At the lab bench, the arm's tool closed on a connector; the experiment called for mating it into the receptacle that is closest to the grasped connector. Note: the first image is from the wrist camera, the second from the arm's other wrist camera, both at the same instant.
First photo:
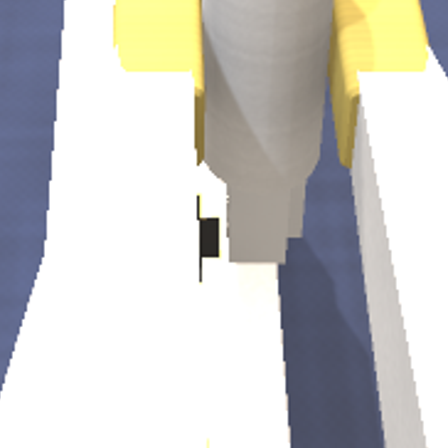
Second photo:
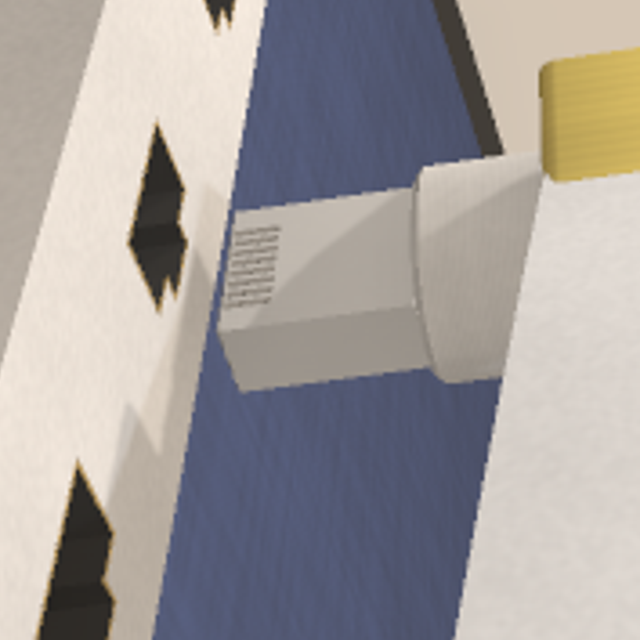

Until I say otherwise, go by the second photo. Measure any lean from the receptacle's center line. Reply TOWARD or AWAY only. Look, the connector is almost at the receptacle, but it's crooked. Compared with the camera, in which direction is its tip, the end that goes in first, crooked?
TOWARD
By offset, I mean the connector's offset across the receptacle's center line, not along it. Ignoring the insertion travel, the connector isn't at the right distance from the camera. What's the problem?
It's too far from the camera.
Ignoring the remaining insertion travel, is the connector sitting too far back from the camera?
Yes.
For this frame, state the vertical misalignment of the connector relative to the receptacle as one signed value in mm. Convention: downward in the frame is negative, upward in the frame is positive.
-6.9 mm
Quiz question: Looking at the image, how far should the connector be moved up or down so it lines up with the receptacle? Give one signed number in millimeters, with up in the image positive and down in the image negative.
+6.9 mm
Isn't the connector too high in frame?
No
